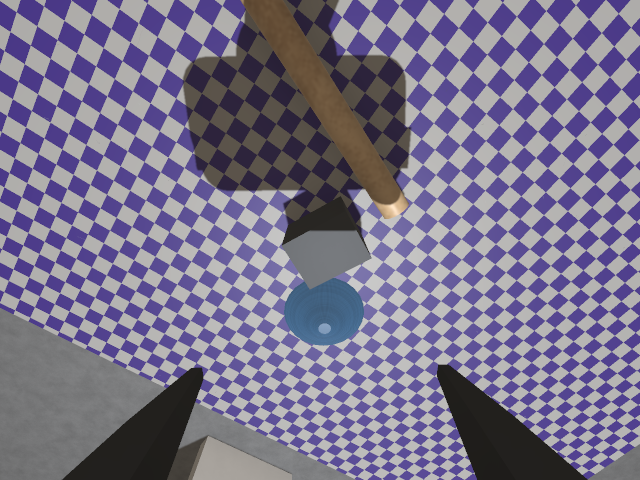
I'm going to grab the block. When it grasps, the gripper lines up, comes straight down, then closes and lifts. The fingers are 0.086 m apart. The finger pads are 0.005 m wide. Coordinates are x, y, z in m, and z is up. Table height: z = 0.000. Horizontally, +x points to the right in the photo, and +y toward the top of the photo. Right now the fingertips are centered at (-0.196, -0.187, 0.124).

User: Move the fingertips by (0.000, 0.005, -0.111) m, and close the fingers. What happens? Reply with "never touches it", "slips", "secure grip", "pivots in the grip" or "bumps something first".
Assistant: secure grip

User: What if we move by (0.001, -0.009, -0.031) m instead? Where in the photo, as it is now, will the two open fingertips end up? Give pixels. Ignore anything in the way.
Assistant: (232, 338) and (413, 336)

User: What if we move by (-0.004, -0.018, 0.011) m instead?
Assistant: (187, 436) and (429, 432)

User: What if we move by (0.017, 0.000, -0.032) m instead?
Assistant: (263, 321) and (448, 319)

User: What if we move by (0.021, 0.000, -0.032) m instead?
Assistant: (272, 321) and (457, 318)
